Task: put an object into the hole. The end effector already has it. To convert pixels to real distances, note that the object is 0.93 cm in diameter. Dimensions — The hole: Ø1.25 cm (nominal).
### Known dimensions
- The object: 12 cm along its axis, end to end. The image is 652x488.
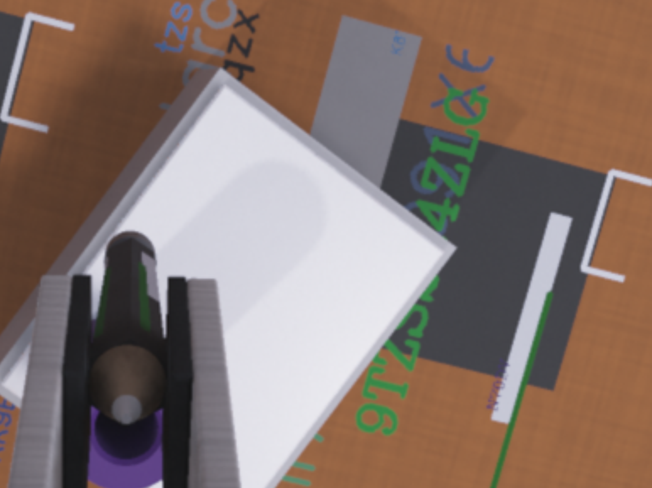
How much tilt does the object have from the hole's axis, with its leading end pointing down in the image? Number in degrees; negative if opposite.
0
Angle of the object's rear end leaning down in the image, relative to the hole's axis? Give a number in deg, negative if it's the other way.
0
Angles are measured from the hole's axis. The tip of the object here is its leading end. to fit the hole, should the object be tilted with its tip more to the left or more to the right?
left
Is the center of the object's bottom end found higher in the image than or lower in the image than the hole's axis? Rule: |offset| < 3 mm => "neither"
Higher
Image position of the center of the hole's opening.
(126, 429)
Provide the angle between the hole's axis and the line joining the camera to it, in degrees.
15 degrees
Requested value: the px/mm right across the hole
5.2
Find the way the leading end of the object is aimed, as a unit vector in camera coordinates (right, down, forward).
[-0.02, -0.11, 0.99]
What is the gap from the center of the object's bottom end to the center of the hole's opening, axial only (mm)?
9.5 mm
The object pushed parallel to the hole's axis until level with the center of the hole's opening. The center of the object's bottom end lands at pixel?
(127, 248)
